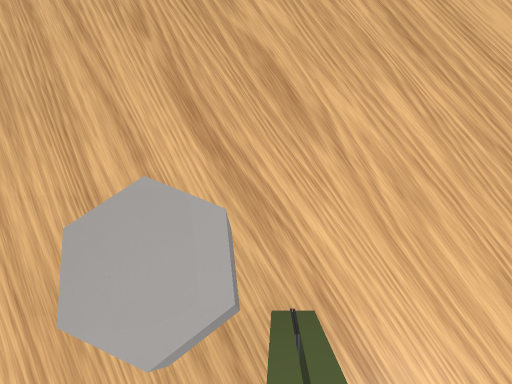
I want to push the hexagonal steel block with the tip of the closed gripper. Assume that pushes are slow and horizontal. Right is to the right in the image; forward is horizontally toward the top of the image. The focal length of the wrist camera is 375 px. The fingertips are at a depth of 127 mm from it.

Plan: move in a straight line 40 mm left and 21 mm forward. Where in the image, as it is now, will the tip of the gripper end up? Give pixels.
(179, 262)

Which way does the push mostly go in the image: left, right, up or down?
left

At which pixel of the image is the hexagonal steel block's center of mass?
(156, 271)

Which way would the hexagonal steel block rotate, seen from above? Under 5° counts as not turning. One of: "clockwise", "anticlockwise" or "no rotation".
anticlockwise
